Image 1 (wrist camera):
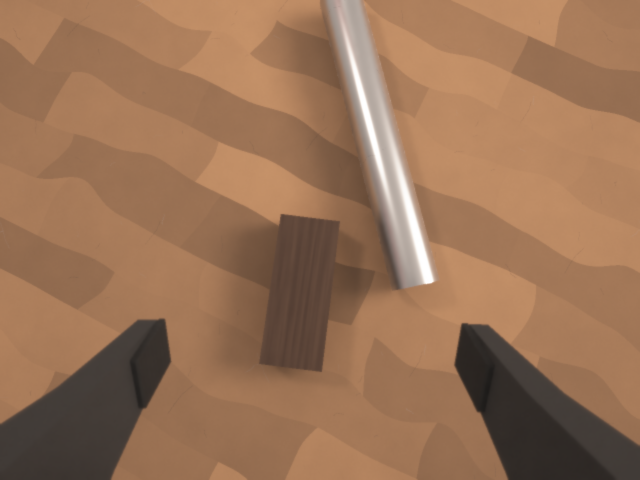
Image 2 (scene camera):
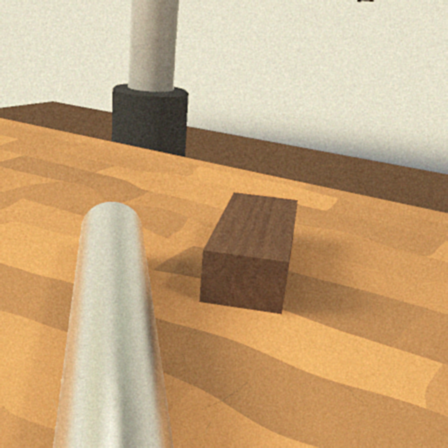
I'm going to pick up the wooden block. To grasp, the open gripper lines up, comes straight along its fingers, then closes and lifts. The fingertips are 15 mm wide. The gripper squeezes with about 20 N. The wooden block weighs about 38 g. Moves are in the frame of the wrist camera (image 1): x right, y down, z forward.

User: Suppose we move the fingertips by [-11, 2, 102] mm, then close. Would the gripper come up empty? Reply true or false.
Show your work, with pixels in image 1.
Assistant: Open fingertips: [221, 295] and [372, 298]
Their height above the table: 22 mm
Way in: clear.
The fingers overlap it by 6 mm from their tips.
Width at the pads: 34 mm
Once gripped, the pads press on it about 10° from head-on.
Weight: about 38 g
Center of mass: [301, 291]
The pads can hold that.
Answer: false

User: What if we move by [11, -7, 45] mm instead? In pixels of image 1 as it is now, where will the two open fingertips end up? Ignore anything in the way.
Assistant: [239, 293] and [445, 296]
